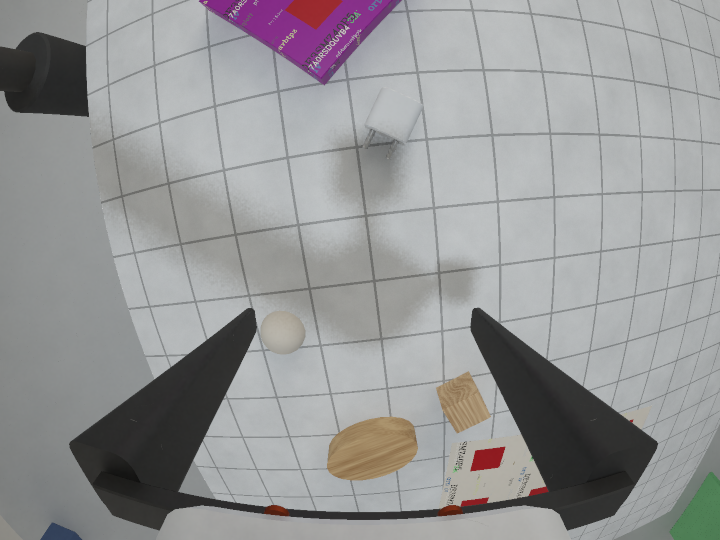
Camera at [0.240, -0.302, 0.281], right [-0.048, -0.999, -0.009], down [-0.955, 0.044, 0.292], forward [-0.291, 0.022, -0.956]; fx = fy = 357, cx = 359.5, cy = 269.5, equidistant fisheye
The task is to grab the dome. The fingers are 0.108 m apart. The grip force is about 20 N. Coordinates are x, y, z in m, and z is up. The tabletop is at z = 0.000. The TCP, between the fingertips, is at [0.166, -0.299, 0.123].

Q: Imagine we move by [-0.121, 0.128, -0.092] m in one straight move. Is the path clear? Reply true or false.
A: true
